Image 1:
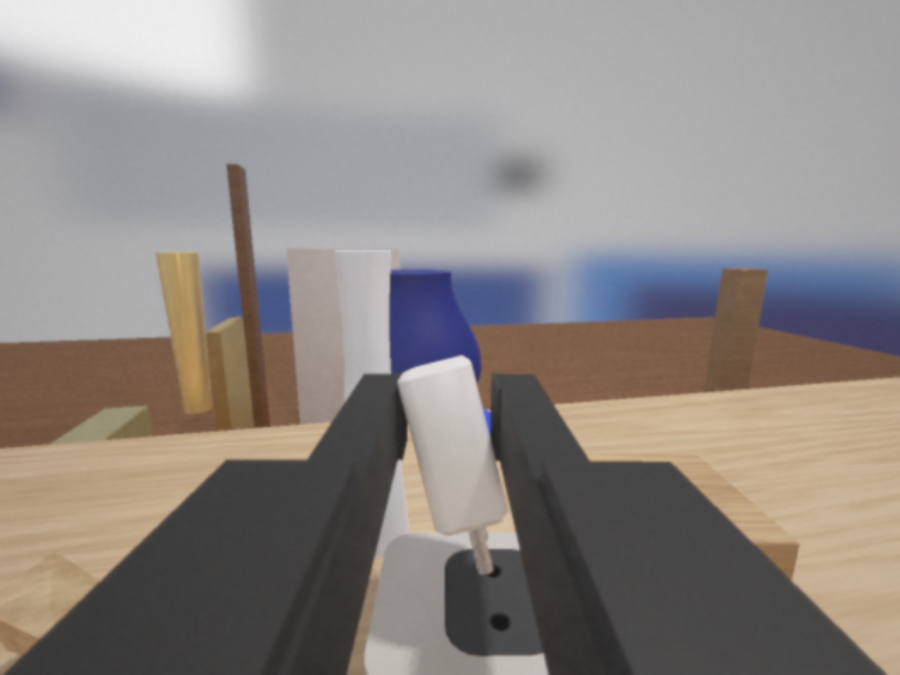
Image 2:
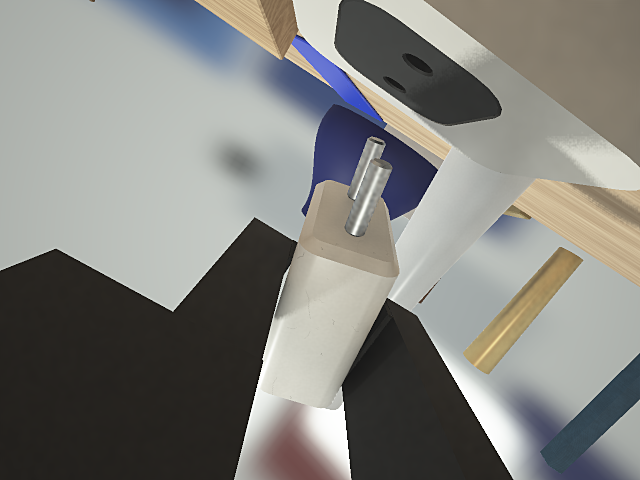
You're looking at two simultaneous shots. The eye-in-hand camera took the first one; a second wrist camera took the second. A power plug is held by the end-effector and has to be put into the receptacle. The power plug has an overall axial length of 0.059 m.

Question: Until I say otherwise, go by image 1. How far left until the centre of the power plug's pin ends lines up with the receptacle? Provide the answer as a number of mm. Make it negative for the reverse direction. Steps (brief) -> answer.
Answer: Leading end at [484, 554], receptacle at [495, 594]
Gap along the axis ≈ 13.7 mm
Pushed straight in, it lands at [483, 592]
Its miss has a component of 12.8 px left
Scale that way ≈ 3.27 px/mm
Offset = 12.8 / 3.27 = 3.9 mm
So: -3.9
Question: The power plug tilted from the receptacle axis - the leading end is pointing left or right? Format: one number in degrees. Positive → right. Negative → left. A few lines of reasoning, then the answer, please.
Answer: Leading end at [484, 554]
50 mm back along its center line: [443, 393]
If it were straight, that would be at [488, 398]
The difference has a component of 47.7 px left
At about 3.44 px/mm, that's 47.7 / 3.44 = 13.9 mm
Its tail end leans asin(13.9 / 50) = 16° that way, so its leading end points right
So: 16
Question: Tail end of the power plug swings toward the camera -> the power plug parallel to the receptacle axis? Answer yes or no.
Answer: Yes
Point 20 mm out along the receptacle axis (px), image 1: [497, 537]
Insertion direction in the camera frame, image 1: [-0.01, 0.98, 0.22]
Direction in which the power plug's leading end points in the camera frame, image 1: [0.25, 0.97, -0.03]
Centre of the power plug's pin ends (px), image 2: [379, 149]
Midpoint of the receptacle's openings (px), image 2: [404, 76]
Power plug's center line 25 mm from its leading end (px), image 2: [340, 248]
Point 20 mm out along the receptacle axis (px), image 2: [347, 165]
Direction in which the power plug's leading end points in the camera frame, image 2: [0.29, -0.82, -0.49]
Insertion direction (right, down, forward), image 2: [0.54, -0.81, -0.23]
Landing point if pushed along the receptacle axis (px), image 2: [420, 88]
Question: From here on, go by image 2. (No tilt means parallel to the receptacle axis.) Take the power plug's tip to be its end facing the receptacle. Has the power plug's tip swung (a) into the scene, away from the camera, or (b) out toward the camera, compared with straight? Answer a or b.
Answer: b
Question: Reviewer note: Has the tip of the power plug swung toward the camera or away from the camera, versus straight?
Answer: The tip has swung 16° toward the camera.
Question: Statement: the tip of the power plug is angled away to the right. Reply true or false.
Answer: false
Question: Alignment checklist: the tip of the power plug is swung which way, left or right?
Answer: left
